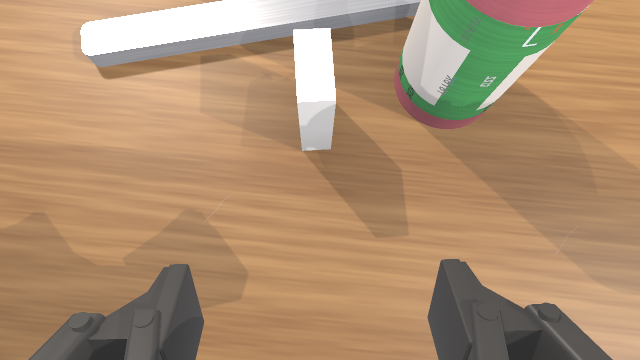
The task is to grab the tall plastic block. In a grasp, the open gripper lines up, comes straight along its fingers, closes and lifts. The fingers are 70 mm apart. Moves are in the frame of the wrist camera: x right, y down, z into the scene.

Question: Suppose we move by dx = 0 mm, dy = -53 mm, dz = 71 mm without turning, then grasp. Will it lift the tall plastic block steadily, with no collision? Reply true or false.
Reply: false

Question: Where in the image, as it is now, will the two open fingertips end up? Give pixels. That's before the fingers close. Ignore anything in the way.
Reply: (241, 138) and (391, 136)

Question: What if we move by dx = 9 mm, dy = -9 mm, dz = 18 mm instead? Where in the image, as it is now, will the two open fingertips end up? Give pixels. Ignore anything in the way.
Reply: (238, 253) and (444, 249)

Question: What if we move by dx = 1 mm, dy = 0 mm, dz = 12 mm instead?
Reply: (211, 284) and (426, 280)

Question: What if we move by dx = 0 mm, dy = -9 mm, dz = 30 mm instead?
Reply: (221, 247) and (411, 244)

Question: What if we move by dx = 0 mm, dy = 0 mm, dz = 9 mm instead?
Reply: (205, 286) and (425, 282)

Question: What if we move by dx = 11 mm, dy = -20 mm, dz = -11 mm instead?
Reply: (227, 232) and (485, 227)

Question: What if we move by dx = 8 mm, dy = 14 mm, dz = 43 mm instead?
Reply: (248, 300) and (423, 296)
